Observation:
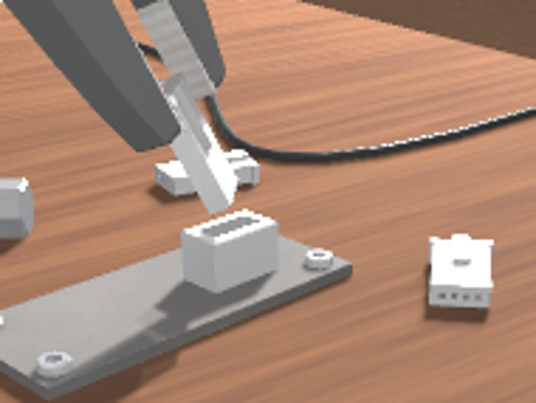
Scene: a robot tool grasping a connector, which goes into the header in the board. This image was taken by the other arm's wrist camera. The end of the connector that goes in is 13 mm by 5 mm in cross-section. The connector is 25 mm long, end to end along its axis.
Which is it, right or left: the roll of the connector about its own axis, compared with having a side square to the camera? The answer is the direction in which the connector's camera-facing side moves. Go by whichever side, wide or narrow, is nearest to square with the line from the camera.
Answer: Left

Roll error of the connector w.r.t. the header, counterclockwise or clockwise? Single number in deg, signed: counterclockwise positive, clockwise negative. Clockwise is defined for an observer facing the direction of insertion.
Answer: +39.3

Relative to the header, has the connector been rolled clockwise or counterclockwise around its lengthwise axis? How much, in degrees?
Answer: Counterclockwise, 39.3°

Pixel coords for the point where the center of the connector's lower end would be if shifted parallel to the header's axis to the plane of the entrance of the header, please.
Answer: (225, 228)

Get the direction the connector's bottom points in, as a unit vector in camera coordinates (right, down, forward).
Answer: [0.44, 0.72, 0.54]

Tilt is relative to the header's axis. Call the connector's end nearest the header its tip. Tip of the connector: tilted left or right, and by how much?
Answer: Right by 26.3°

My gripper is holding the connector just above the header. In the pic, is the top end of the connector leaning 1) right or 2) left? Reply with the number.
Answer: 2

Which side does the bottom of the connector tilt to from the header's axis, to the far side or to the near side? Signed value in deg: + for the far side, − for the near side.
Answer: +2.8

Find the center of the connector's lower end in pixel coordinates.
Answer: (224, 198)

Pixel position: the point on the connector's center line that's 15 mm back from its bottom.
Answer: (190, 136)

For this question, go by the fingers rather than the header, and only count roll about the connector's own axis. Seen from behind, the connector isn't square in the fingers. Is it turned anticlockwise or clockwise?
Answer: anticlockwise

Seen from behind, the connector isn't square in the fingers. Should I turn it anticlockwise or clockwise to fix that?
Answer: clockwise

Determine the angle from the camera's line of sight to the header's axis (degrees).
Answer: 69.1°

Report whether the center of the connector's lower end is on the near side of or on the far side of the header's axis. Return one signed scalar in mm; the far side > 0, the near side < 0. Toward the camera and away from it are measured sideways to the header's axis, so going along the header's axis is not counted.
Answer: -1.6
